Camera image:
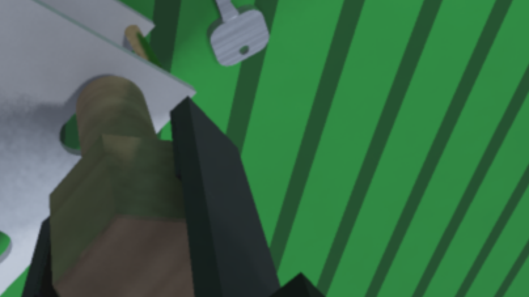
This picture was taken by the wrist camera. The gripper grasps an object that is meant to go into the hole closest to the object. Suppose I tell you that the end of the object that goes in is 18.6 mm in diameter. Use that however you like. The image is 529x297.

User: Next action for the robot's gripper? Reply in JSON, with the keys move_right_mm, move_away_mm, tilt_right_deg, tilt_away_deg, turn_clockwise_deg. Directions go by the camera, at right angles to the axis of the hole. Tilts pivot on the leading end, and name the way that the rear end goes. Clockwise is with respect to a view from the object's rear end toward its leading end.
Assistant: {"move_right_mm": -7.1, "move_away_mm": 11.2, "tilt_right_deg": 6, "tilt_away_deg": 20, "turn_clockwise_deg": 0}
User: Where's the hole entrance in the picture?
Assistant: (93, 130)
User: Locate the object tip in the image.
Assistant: (110, 104)
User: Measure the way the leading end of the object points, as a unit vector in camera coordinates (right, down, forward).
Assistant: [-0.14, -0.37, 0.92]
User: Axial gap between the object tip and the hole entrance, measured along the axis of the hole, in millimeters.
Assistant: 4.9 mm
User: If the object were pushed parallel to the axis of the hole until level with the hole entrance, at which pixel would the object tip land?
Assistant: (104, 93)
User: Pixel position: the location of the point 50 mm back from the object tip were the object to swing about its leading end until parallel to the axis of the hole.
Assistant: (181, 251)
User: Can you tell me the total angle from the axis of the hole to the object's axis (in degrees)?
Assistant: 21°
